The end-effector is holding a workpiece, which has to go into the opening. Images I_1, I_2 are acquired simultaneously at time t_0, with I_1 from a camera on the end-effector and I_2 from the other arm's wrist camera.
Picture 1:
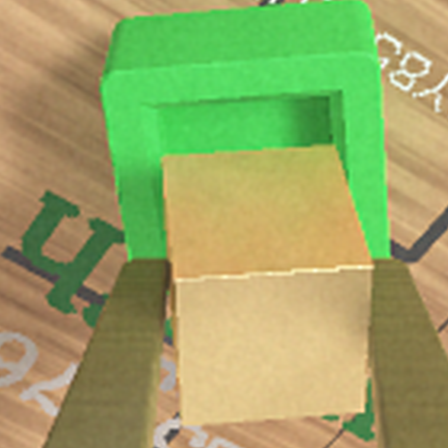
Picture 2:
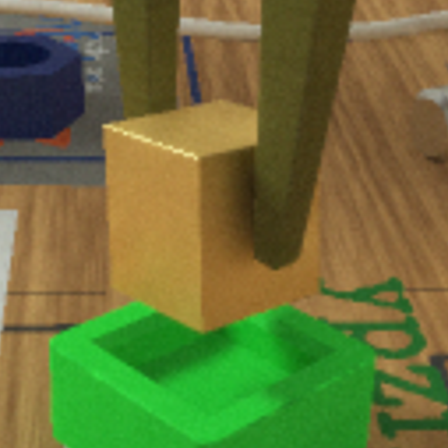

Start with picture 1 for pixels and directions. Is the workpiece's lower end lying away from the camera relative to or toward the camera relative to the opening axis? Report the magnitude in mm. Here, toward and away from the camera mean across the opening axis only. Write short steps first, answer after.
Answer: Picture 1: leading end at [249, 220], opening at [250, 182]
Picture 2: leading end at [214, 290], opening at [213, 345]
Let g be the gap along the axis, d the offset away from picture 1's camera, and s the offset to the right in picture 1
s ≈ 0.0 mm
In picture 1 it looks 5.2 mm out along the axis: 0.53 g + 0.85 d = 5.2
In picture 2 it looks 8.5 mm out along the axis: 0.85 g + 0.33 d + 0.41 s = 8.5
Solving: g = 10.1 mm, d = -0.2 mm
Final answer: Toward, 0.2 mm

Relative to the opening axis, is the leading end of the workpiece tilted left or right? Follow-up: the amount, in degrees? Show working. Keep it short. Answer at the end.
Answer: Leading end at [249, 220]
20 mm back along its center line: [267, 315]
If it were straight, that would be at [247, 311]
The difference has a component of 19.4 px right
At about 8.13 px/mm, that's 19.4 / 8.13 = 2.4 mm
Its rear end leans asin(2.4 / 20) = 7° that way, so its leading end points left
Final answer: Left, 7°

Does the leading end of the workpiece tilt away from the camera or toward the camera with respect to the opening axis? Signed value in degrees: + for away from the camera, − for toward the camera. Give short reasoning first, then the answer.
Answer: Leading end at [249, 220]
20 mm back along its center line: [267, 315]
If it were straight, that would be at [247, 311]
The difference has a component of 3.9 px away from the camera
At about 6.46 px/mm, that's 3.9 / 6.46 = 0.6 mm
Its rear end leans asin(0.6 / 20) = 2° that way, so its leading end points toward the camera
Final answer: -2

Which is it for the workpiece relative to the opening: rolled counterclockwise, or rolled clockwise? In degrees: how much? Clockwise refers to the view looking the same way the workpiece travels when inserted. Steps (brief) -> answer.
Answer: Across its leading end, its midline runs from [165, 226] to [332, 214]
Matched to the opening, that would run from [165, 232] to [332, 209]
So it's rolled about 5° clockwise
Final answer: Clockwise, 5°
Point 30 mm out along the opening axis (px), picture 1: [248, 312]
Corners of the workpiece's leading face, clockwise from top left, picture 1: [161, 155], [334, 144], [330, 280], [168, 292]
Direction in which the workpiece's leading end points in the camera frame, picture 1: [-0.08, -0.52, 0.85]
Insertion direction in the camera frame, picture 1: [0.04, -0.49, 0.87]
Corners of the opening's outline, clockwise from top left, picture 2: [105, 341], [215, 293], [321, 350], [210, 407]
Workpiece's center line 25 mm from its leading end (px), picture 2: [211, 134]
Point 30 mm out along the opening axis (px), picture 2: [219, 172]
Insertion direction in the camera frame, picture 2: [-0.04, 0.88, 0.47]
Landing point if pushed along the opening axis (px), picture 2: [212, 346]
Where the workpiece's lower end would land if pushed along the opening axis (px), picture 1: [249, 181]

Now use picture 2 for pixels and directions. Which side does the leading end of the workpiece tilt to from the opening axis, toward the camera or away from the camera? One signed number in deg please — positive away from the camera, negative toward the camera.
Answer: -6

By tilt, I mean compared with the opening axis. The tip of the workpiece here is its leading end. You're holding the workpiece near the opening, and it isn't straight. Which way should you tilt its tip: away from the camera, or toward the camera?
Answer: away
